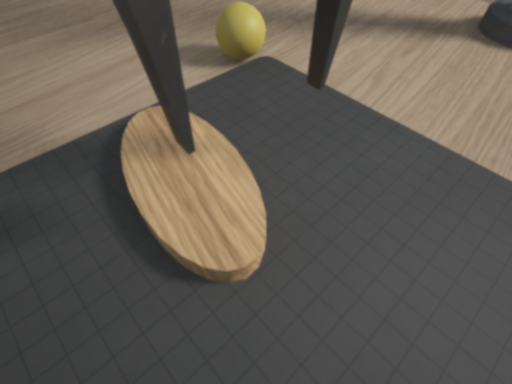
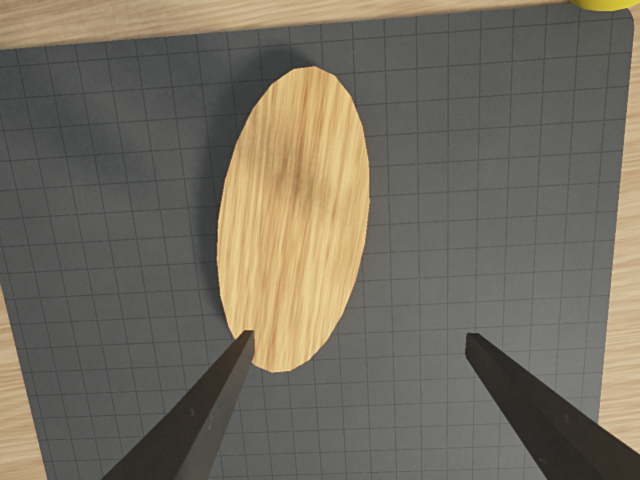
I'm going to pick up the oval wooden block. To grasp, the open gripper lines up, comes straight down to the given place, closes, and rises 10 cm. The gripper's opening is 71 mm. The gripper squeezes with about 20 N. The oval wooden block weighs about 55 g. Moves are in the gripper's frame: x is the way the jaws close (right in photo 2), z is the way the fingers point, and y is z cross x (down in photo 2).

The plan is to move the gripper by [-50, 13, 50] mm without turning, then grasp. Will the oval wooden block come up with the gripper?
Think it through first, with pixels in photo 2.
Open fingertips: [174, 317] and [320, 319]
Their height above the table: 6 mm
Way in: a finger hits the oval wooden block at [319, 317].
Answer: No
